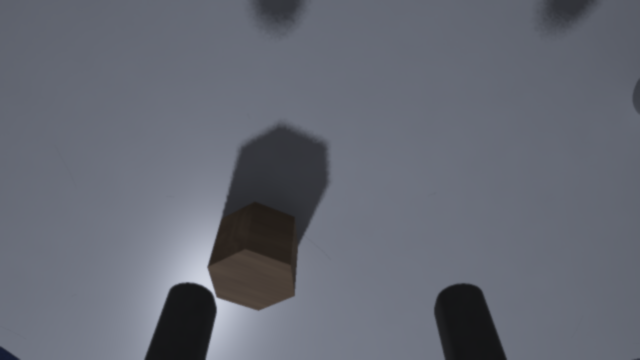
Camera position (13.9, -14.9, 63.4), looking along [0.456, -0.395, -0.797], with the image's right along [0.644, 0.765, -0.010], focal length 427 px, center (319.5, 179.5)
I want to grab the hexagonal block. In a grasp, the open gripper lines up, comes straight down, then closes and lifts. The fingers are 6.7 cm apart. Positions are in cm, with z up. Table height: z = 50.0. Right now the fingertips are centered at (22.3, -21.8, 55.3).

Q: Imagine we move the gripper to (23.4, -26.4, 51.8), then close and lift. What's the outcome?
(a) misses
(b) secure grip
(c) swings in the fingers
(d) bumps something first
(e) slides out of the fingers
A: e

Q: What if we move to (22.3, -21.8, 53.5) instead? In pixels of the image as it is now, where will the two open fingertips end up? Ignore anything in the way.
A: (226, 257) and (423, 258)

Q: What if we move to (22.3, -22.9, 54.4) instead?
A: (199, 292) and (401, 293)

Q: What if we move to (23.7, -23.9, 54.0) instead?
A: (214, 313) and (397, 314)
